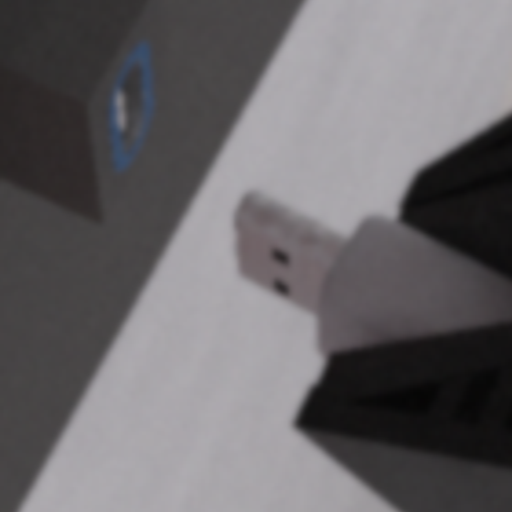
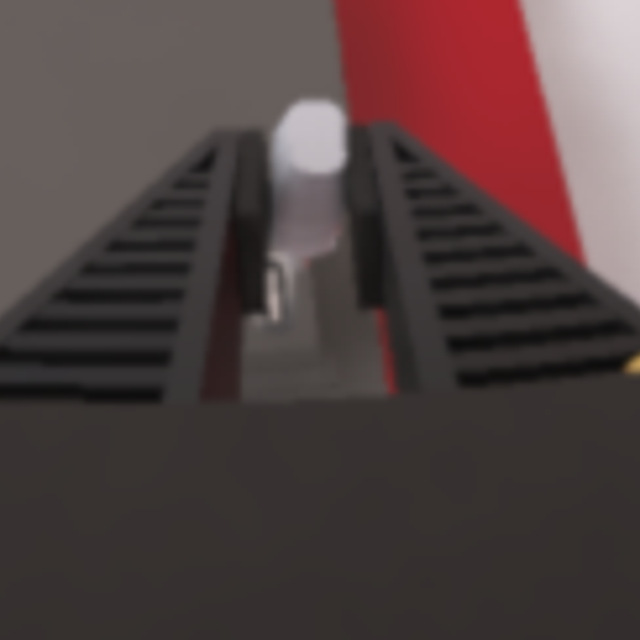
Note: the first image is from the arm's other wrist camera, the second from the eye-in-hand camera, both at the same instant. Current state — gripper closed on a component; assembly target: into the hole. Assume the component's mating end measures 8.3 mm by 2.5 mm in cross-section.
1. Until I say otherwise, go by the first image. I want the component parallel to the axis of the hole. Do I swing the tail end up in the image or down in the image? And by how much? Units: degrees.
up, 3°

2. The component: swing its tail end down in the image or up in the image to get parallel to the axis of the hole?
up

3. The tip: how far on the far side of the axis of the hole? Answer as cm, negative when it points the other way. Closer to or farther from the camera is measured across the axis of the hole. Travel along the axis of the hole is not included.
0.09

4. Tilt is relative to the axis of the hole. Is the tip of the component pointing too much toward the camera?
No

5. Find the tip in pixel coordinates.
(244, 232)

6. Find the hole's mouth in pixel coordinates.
(131, 108)

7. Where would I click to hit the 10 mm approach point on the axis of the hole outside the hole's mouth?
(281, 176)

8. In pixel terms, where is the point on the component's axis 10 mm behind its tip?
(388, 307)

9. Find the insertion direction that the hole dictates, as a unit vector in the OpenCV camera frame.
[-0.91, -0.42, 0.05]

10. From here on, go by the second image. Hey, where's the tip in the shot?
(296, 238)

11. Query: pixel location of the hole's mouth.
(273, 292)

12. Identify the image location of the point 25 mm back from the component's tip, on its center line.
(316, 137)

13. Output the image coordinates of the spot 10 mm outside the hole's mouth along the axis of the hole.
(270, 256)

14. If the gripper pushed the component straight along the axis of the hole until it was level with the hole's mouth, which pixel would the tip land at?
(298, 271)

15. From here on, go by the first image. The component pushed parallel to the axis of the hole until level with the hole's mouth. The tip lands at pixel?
(109, 169)
